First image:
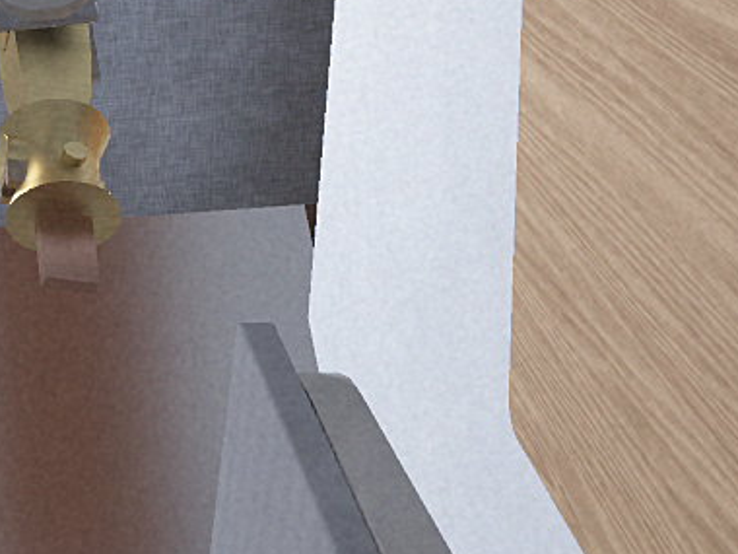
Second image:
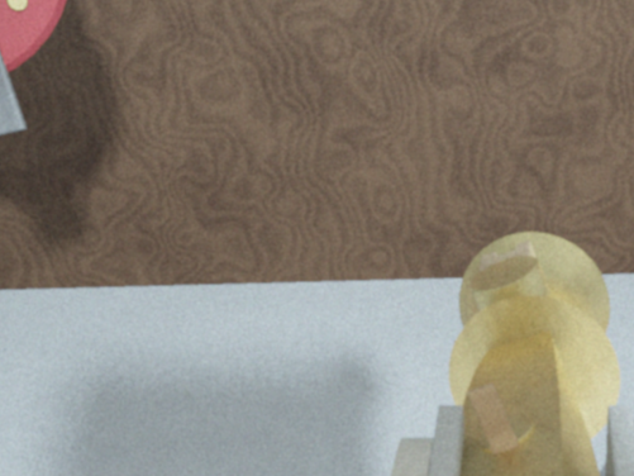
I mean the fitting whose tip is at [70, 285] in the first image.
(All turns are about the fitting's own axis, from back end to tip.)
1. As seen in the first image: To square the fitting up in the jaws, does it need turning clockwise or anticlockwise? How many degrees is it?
20 degrees anticlockwise
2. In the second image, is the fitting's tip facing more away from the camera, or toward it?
Away
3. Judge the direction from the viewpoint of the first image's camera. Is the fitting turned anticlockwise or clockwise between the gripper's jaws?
Clockwise
